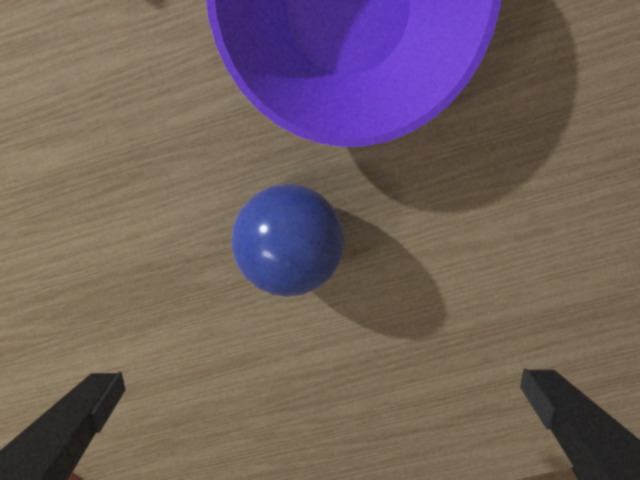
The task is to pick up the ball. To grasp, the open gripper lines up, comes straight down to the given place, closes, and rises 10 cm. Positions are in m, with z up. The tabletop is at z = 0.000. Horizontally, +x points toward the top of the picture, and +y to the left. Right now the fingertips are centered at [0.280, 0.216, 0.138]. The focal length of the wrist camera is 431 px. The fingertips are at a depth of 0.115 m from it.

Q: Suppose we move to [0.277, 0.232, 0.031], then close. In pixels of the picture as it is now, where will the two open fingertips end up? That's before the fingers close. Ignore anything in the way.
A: [183, 242] and [395, 240]

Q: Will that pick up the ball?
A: Yes
